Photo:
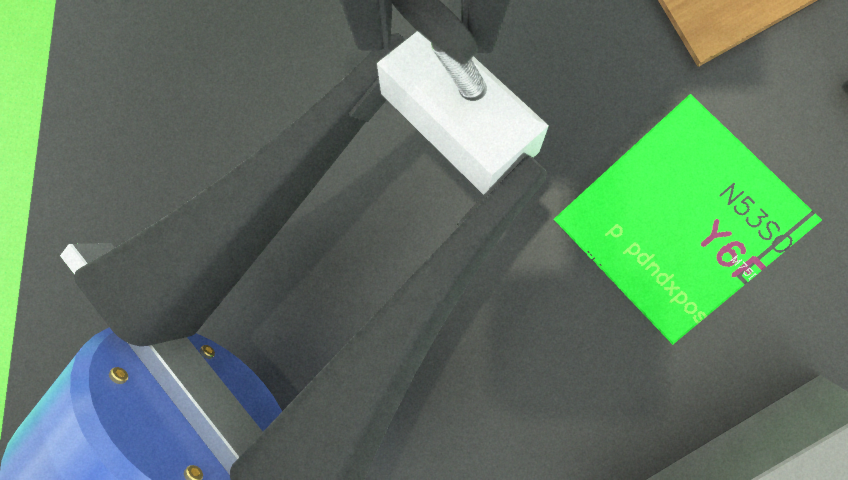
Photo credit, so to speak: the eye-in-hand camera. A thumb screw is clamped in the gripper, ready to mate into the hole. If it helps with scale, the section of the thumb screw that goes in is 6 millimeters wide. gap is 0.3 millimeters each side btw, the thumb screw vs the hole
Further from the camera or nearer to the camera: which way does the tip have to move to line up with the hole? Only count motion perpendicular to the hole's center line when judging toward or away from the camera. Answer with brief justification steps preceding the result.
Tip at (472, 86), hole at (472, 88)
Gap along the axis ≈ 3.2 mm
Pushed straight in, it lands at (471, 93)
Its miss has a component of 5.5 px nearer to the camera
Scale that way ≈ 3.82 px/mm
Offset = 5.5 / 3.82 = 1.4 mm
=> Further
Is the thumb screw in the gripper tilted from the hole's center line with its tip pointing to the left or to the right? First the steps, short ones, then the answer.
Tip at (472, 86)
30 mm back along its center line: (424, 8)
If it were straight, that would be at (481, 2)
The difference has a component of 56.9 px to the left
At about 5.37 px/mm, that's 56.9 / 5.37 = 10.6 mm
Its rear end leans asin(10.6 / 30) = 21° that way, so its tip points to the right
=> Right
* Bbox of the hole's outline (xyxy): [458, 75, 486, 100]
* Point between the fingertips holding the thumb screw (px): (425, 32)
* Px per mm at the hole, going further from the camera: 3.8
